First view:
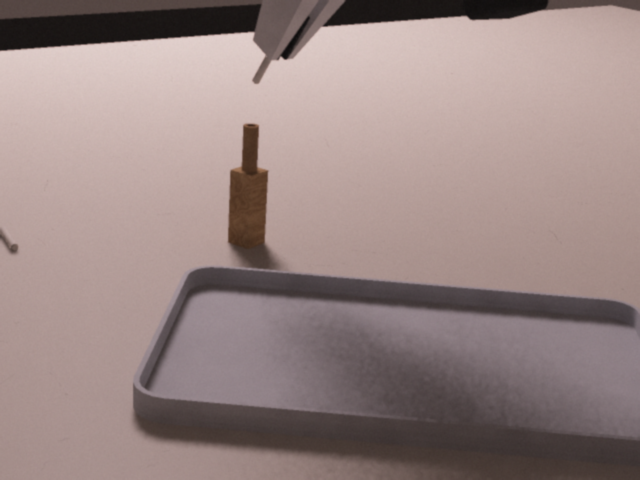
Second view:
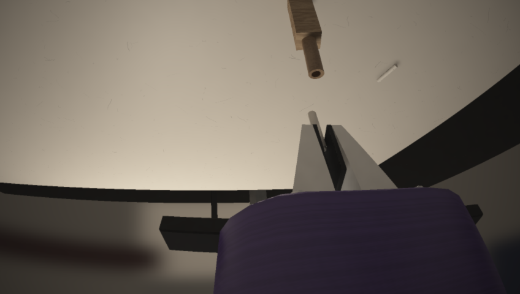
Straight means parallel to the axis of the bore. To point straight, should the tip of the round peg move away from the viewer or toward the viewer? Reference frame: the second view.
toward

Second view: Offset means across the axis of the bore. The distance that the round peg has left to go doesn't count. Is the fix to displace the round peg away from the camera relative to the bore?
No

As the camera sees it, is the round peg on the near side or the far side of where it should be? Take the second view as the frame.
the far side

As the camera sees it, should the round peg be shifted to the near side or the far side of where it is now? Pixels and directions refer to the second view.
the near side

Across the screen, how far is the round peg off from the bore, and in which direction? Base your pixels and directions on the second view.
6.5 mm to the left
